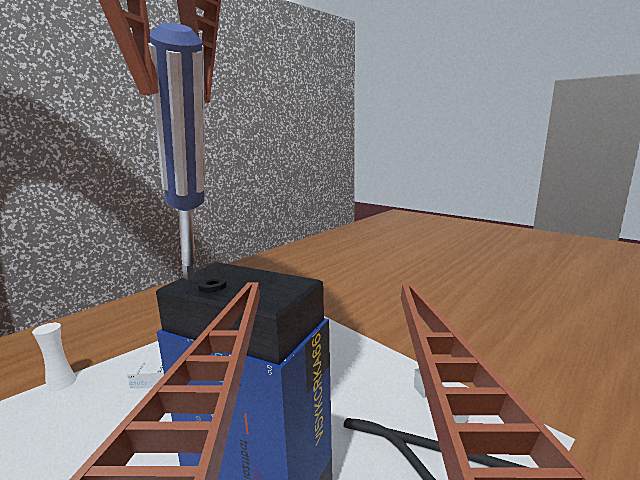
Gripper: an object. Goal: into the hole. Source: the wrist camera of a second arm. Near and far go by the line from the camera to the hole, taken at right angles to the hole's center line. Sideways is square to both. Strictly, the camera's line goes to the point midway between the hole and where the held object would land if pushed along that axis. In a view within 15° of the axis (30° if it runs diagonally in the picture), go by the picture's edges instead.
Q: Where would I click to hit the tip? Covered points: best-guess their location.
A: [189, 276]
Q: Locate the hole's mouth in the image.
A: [212, 281]
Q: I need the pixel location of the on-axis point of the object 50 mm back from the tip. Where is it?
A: [184, 191]
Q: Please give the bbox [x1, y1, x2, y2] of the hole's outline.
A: [205, 279, 218, 284]
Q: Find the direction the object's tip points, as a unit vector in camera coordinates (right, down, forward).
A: [-0.19, 0.75, 0.63]
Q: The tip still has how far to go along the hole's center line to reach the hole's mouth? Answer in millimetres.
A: 1.1 mm
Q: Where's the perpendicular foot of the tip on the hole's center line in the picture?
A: [211, 279]
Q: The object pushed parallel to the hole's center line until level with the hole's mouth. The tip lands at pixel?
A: [189, 278]
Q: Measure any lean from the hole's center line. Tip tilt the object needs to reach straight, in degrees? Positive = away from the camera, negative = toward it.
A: -25°
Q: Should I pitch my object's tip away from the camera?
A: No.
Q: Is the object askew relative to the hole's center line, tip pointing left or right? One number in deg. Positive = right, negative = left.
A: -4
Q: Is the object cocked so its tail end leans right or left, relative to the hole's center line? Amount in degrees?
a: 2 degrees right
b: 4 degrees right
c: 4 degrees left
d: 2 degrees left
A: b
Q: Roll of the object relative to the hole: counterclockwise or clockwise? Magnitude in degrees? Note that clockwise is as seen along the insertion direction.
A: Unclear from this view: probably between 9 degrees clockwise and 28 degrees counterclockwise. A closer look or another angle would help.
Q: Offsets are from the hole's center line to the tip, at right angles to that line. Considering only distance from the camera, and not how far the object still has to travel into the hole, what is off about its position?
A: It is too far from the camera
